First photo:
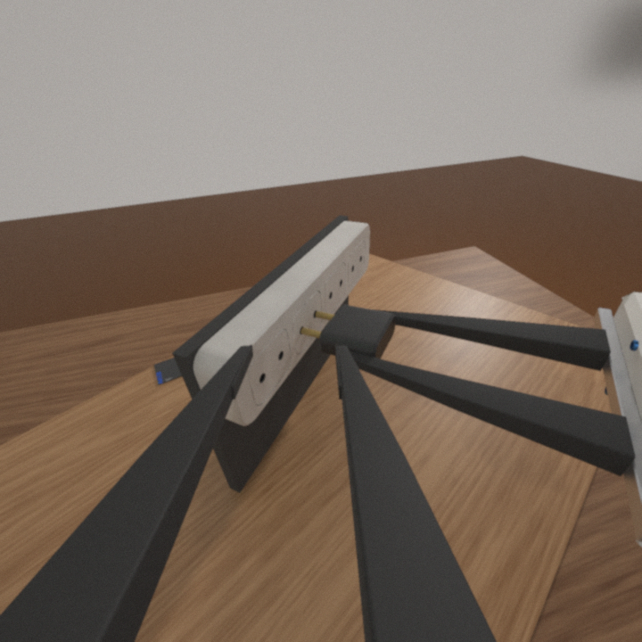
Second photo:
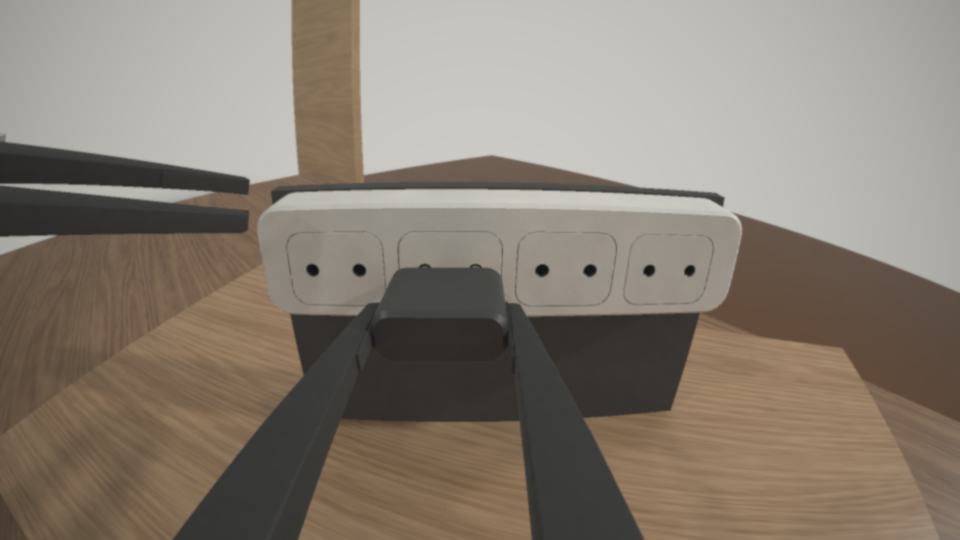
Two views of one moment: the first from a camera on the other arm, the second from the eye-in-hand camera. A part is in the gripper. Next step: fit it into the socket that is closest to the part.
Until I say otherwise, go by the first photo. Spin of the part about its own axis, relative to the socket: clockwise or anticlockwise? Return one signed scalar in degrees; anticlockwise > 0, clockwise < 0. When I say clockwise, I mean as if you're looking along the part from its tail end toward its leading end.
+1
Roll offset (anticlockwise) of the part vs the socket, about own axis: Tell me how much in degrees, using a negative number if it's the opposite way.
+1
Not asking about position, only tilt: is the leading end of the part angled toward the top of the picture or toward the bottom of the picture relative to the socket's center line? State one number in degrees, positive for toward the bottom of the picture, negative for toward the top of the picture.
+1
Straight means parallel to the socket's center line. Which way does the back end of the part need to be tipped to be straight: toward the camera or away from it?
The back end needs to be tipped away from the camera.
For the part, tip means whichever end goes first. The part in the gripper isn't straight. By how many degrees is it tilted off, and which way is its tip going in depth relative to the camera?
3°, tip away from the camera
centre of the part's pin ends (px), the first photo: (309, 322)
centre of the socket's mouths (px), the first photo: (308, 322)
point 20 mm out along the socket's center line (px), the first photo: (337, 329)
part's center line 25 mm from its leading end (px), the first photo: (344, 330)
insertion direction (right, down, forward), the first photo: [-0.90, -0.21, 0.38]
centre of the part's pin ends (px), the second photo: (449, 270)
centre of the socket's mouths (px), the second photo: (450, 270)
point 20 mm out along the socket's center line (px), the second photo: (448, 295)
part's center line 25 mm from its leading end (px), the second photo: (445, 299)
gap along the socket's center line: 0.6 mm
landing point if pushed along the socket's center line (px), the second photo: (449, 270)
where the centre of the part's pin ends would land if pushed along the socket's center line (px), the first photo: (308, 321)
